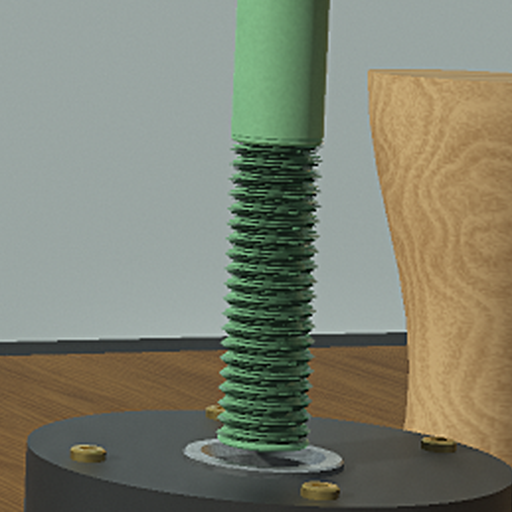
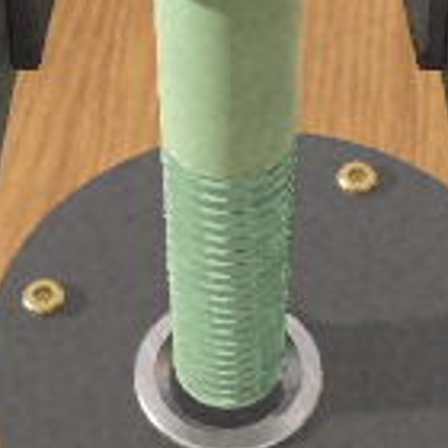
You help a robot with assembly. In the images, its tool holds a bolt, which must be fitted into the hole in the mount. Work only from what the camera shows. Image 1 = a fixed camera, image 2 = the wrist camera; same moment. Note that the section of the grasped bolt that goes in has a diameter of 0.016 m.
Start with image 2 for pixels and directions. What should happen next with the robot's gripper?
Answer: It's lined up and straight, so guide it straight in.
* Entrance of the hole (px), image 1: (263, 453)
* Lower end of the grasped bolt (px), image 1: (262, 443)
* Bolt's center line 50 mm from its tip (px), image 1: (276, 151)
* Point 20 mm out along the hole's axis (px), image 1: (268, 336)
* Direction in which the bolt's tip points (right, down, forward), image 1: [-0.04, 1.00, 0.04]
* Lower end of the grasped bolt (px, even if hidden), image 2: (228, 363)
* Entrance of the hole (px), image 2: (228, 370)
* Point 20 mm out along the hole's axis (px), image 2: (228, 293)
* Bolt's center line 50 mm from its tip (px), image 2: (228, 138)
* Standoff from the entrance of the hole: 1.7 mm
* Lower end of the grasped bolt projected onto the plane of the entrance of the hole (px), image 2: (228, 369)
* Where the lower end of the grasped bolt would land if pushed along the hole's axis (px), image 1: (262, 453)
